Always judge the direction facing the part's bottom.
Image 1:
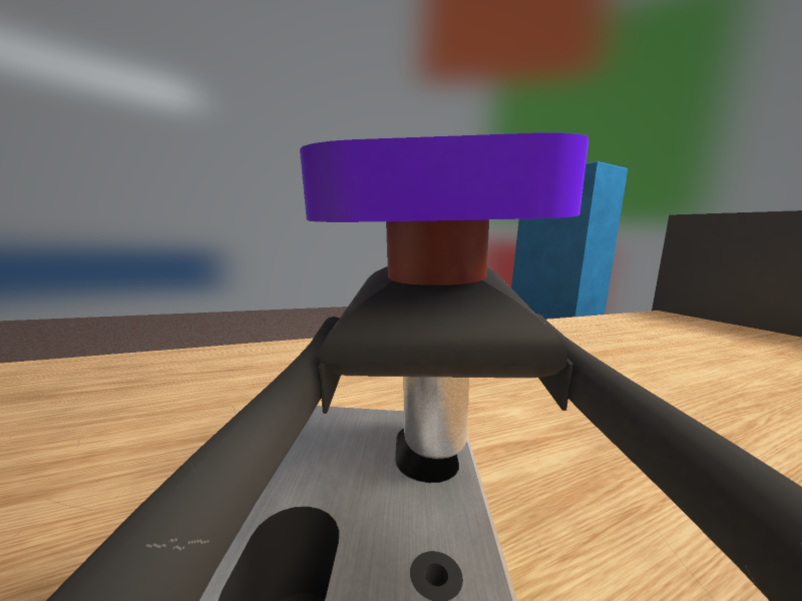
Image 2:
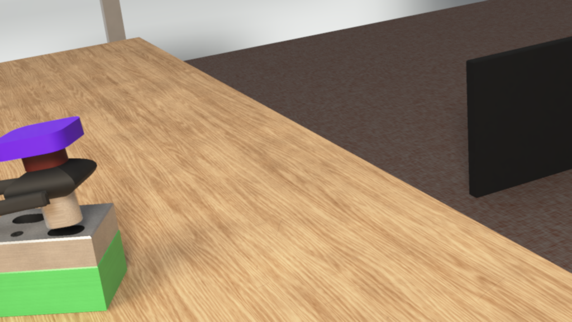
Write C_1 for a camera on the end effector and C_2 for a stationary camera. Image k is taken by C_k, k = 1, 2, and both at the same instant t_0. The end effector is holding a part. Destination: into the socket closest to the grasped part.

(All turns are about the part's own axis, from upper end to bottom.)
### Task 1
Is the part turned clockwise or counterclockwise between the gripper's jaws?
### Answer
counterclockwise

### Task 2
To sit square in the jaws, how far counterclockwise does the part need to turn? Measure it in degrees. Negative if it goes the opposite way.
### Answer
-2.9
